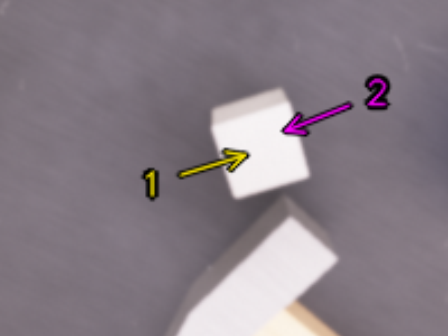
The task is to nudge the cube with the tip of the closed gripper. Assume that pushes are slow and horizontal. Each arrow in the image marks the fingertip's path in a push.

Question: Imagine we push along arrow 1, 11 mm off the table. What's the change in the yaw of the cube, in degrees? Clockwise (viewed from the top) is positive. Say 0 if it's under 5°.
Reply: -33
